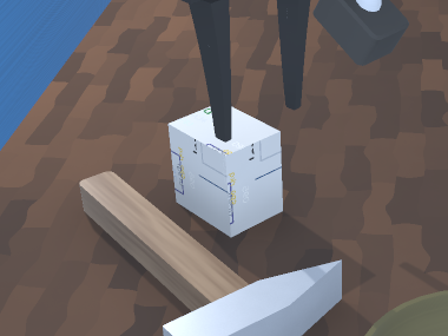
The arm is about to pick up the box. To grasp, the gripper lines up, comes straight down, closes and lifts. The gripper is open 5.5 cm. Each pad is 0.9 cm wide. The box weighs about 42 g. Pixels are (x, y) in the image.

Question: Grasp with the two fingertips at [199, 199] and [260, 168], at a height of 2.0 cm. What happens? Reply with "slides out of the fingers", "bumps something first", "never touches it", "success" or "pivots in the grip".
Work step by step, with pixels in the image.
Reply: Way in: clear.
The fingers overlap it by 4.2 cm from their tips.
Width at the pads: 4.5 cm
Once gripped, the pads press on it head-on.
Weight: about 42 g
Center of mass: [226, 167], 0.3 cm horizontally from the middle of where it's gripped
The pads can hold that.
Answer: success
